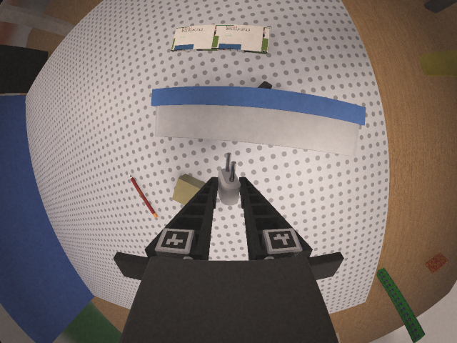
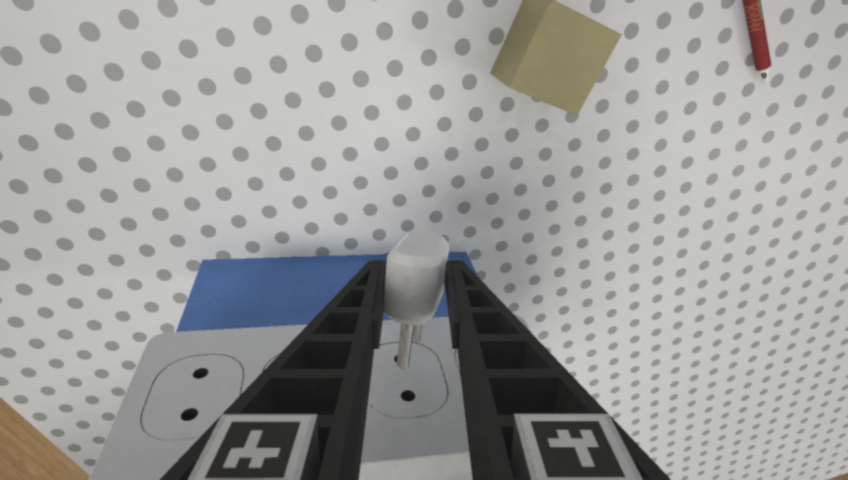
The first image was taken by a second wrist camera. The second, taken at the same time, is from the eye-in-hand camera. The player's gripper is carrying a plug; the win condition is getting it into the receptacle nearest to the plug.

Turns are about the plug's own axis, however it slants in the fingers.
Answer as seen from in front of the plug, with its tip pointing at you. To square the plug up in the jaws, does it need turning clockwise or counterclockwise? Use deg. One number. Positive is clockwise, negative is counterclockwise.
11.7

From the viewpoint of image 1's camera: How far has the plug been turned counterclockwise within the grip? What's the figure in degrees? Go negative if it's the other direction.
11.7

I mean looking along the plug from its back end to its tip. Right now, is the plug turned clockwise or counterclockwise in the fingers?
Clockwise

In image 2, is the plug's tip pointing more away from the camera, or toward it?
Away
